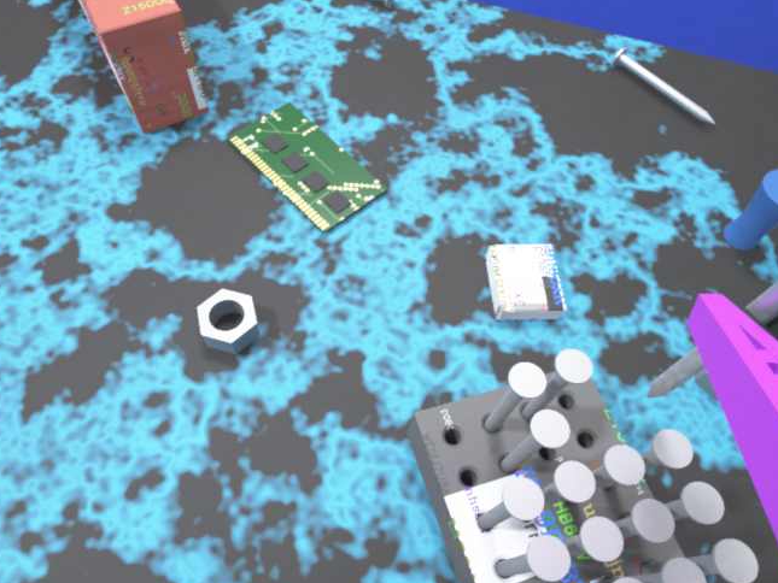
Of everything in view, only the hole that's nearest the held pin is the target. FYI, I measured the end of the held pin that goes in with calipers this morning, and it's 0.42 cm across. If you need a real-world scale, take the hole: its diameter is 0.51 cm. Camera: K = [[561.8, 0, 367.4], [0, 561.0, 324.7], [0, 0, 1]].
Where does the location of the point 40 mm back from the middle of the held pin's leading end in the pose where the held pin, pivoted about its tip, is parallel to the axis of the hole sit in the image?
(757, 320)

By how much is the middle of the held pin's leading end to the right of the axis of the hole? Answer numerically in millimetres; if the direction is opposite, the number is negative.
0

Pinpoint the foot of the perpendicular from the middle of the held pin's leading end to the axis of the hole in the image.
(649, 395)

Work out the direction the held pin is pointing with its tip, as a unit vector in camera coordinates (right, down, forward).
[0.00, 0.45, 0.89]

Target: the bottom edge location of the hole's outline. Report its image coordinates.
(588, 447)

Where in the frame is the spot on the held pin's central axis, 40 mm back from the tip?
(749, 320)

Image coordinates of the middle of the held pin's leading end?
(648, 396)

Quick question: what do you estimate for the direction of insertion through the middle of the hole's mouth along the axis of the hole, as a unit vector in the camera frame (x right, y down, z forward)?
[-0.03, 0.45, 0.89]

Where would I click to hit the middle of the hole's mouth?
(586, 439)

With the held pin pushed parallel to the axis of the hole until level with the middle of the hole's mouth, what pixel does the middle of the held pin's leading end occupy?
(585, 440)

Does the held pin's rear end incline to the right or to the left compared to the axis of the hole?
Left

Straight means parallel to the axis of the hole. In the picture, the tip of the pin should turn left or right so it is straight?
left

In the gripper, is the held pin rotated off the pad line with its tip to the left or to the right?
Right
